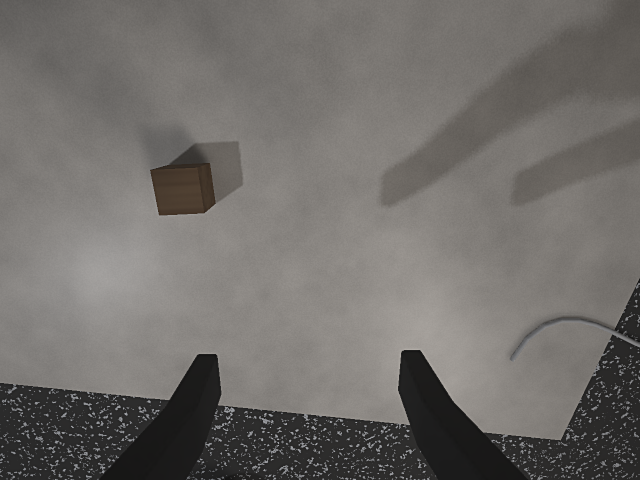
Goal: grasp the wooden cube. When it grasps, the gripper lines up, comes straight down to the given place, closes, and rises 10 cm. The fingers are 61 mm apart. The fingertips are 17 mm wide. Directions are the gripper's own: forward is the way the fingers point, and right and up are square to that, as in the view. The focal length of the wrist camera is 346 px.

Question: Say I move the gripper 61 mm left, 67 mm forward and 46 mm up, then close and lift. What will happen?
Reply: The fingers miss it, and close on air.

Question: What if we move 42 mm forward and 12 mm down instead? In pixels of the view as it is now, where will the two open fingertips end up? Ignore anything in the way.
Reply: [243, 333] and [375, 331]

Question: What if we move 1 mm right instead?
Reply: [221, 375] and [401, 371]
